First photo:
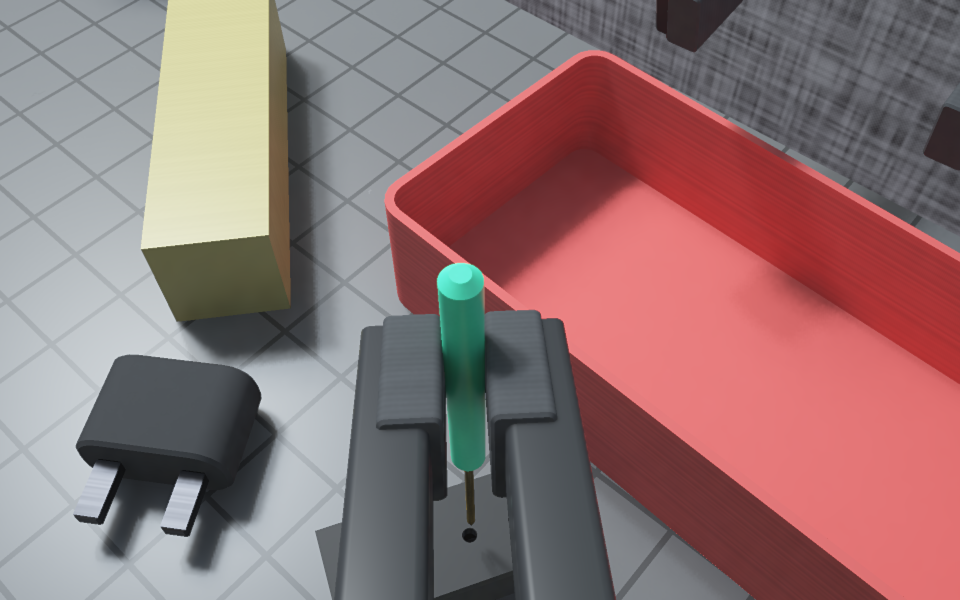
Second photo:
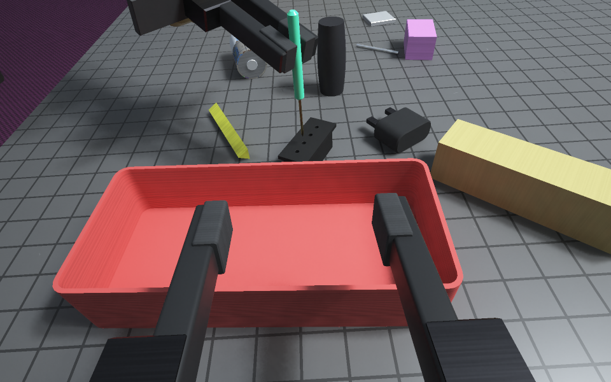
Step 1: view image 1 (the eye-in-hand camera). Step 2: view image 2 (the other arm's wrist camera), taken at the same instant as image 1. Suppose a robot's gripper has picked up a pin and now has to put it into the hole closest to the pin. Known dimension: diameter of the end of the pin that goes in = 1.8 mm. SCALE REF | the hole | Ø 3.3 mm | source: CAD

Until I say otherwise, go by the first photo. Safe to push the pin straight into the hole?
Yes. It's lined up and straight, so guide it straight in.
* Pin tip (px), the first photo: [471, 525]
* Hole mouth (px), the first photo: [469, 535]
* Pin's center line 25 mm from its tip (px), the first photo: [469, 475]
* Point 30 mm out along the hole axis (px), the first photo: [466, 477]
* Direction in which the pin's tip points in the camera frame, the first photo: [0.01, 0.59, 0.80]
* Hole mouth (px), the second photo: [303, 142]
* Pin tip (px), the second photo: [302, 136]
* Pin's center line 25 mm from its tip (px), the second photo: [300, 107]
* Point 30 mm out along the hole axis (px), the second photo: [301, 109]
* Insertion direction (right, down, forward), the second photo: [0.05, 0.69, 0.72]
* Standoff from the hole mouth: 0.0062 m
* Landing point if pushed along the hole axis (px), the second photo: [303, 143]
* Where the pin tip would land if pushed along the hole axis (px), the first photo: [471, 535]
